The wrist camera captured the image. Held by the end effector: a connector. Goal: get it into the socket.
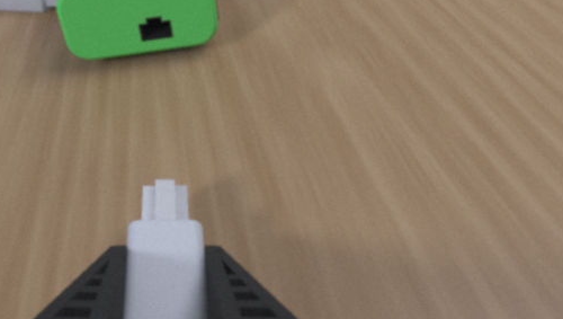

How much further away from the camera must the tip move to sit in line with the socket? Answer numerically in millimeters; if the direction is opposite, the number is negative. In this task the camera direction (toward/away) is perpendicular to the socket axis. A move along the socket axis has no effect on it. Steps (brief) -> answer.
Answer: Tip at (164,194), socket at (155,30)
Gap along the axis ≈ 88.0 mm
Pushed straight in, it lands at (165,36)
Its miss has a component of 5.0 px away from the camera
Scale that way ≈ 2.21 px/mm
Offset = 5.0 / 2.21 = 2.3 mm
So: -2.3
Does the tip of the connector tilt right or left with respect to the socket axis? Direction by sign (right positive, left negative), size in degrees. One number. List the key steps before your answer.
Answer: Tip at (164,194)
30 mm back along its center line: (165,289)
If it were straight, that would be at (164,290)
The difference has a component of 0.6 px right
At about 4.46 px/mm, that's 0.6 / 4.46 = 0.1 mm
Its tail end leans asin(0.1 / 30) = 0° that way
So: 0
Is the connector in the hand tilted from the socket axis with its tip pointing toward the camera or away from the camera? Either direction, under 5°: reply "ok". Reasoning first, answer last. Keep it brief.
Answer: If it were straight, the connector would be seen about 45° from end-on
It's seen about 45° from end-on
Its tail end leans 45 - 45 = 0°
So: ok
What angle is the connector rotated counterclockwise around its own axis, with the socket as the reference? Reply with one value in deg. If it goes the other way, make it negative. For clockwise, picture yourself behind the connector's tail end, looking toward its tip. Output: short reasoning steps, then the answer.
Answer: Across its tip, its midline runs from (143,194) to (186,193)
Matched to the socket, that would run from (143,196) to (186,191)
So it's rolled about 9° clockwise
So: -9
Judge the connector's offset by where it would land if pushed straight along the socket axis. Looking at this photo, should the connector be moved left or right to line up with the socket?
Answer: It should be moved left.
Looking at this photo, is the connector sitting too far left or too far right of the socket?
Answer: It's sitting too far right.
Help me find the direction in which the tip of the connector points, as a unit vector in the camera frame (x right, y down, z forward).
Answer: [0.00, -0.55, 0.83]
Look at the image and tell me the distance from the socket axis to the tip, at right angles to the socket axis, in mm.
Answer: 4.4 mm
